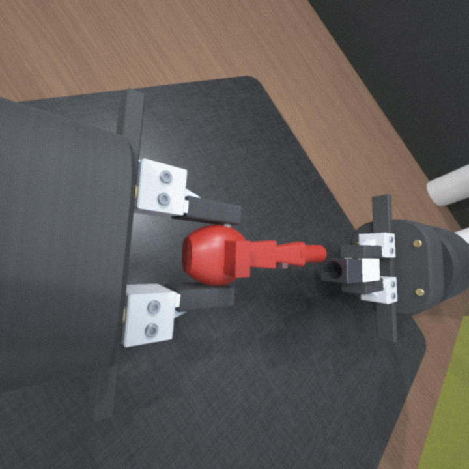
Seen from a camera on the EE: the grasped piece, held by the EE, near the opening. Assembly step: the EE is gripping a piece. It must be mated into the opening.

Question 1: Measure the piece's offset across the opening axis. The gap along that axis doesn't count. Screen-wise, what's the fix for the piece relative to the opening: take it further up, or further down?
Take it further down on the screen.
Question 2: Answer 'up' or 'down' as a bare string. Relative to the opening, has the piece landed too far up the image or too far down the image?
up
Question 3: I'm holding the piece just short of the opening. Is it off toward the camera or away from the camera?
It's off away from the camera.
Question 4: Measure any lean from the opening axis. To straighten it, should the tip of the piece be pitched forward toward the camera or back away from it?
The tip should be pitched back away from the camera.
